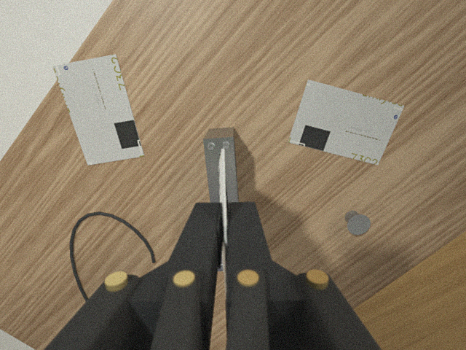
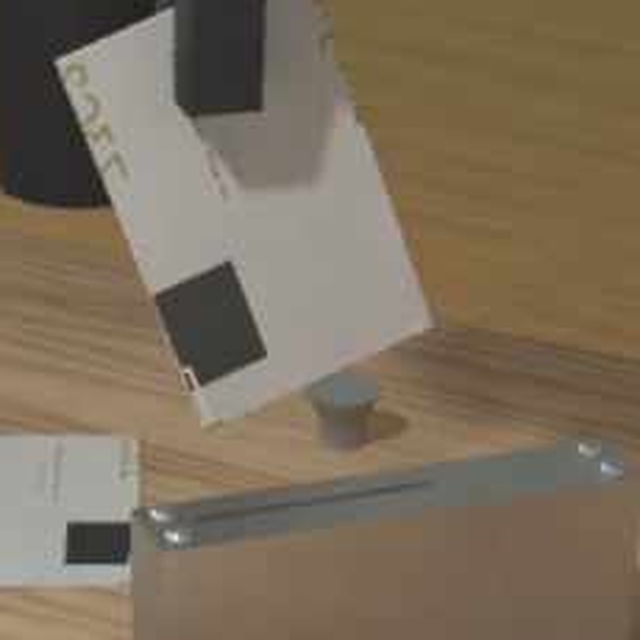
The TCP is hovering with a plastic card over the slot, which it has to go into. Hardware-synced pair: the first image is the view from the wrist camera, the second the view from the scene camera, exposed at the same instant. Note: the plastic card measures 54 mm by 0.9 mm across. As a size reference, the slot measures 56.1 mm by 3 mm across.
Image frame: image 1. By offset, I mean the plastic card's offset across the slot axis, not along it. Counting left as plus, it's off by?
1.6 mm

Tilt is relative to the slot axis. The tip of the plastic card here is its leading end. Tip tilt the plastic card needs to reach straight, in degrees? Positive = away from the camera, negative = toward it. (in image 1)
-20°

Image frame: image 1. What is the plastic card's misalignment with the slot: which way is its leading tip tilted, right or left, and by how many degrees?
Left, 2 degrees

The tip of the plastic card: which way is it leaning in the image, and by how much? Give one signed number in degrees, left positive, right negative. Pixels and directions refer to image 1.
2°

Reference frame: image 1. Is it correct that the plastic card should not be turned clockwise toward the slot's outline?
Yes

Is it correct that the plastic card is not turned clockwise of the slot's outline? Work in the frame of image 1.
No

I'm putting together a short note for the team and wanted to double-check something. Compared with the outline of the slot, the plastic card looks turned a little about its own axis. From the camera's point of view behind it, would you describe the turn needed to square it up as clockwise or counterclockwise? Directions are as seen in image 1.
Counterclockwise
